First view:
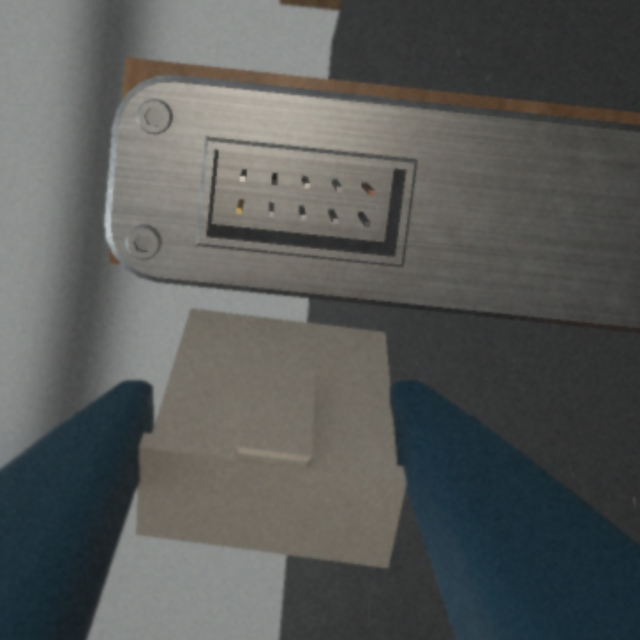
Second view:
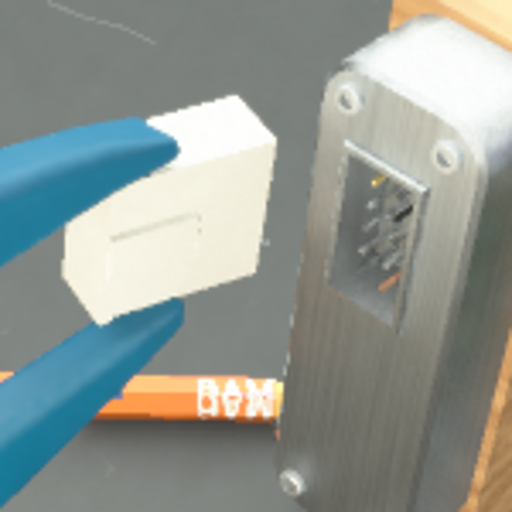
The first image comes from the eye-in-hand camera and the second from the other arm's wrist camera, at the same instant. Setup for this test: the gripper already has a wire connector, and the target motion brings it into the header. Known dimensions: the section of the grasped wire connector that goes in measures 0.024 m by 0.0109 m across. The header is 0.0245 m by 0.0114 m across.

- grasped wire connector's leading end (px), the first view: (283, 355)
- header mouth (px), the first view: (305, 203)
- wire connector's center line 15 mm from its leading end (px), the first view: (274, 436)
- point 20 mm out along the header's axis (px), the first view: (313, 231)
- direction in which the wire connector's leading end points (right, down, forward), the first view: [0.08, -0.41, 0.91]
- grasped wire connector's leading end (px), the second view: (247, 185)
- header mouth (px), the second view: (370, 241)
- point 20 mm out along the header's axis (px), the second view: (270, 311)
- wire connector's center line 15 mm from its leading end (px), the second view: (153, 212)
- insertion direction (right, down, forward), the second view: [0.76, -0.49, 0.43]
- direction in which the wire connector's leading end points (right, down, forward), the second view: [0.92, -0.28, 0.28]
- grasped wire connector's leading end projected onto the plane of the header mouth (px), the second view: (268, 171)
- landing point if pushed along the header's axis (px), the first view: (282, 344)
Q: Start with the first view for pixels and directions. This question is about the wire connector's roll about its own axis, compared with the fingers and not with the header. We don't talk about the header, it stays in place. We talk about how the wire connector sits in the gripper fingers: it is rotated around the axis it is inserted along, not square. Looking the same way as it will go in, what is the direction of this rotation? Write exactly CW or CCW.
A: CW
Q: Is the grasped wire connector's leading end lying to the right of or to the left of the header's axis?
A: left
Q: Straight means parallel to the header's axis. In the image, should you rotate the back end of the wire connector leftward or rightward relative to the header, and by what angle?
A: Rightward, 4°
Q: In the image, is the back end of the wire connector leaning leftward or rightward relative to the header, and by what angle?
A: Leftward, 4°
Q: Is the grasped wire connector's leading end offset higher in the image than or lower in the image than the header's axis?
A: lower
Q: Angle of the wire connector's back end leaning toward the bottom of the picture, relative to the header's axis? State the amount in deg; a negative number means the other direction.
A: +17
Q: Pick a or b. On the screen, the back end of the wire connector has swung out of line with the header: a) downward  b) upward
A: a
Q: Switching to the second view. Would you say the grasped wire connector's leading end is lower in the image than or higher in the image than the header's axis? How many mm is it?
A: 16.0 mm higher
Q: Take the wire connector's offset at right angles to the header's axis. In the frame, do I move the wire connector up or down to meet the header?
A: down
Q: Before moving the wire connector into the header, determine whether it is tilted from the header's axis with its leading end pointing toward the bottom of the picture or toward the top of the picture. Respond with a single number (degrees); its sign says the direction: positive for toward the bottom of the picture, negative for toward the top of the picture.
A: +15
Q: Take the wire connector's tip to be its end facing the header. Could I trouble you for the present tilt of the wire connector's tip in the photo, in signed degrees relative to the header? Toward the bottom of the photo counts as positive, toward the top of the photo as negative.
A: +15°
